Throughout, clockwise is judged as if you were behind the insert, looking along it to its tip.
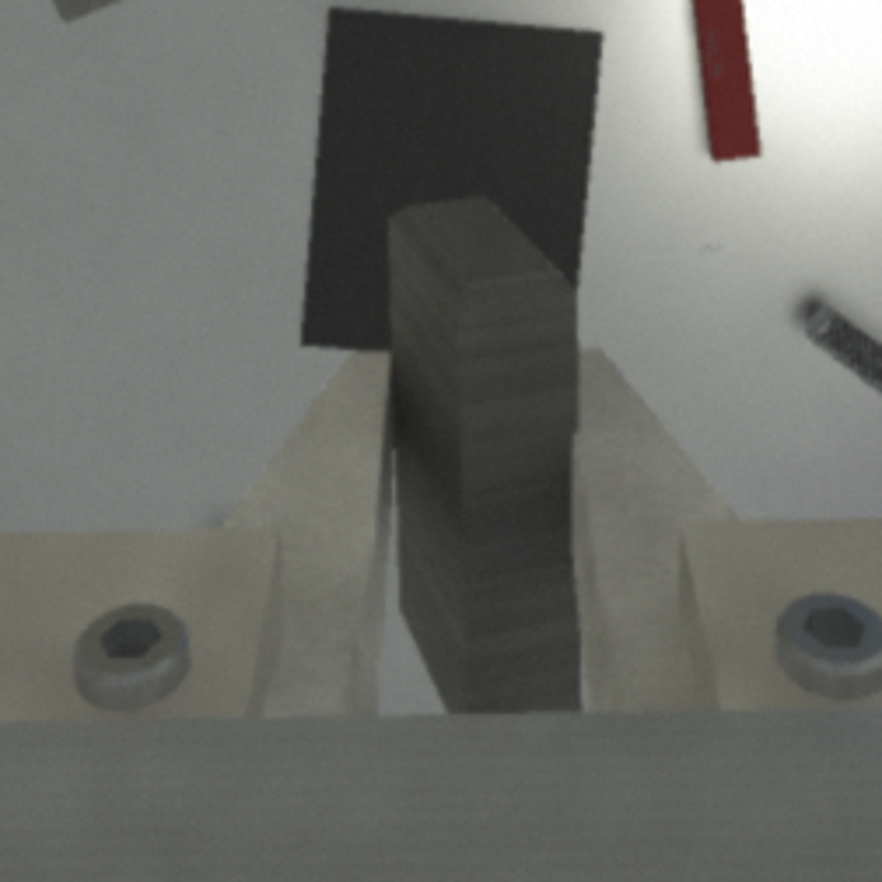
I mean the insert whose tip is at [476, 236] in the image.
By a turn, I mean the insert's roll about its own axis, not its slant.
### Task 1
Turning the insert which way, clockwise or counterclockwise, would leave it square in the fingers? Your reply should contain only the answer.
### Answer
counterclockwise
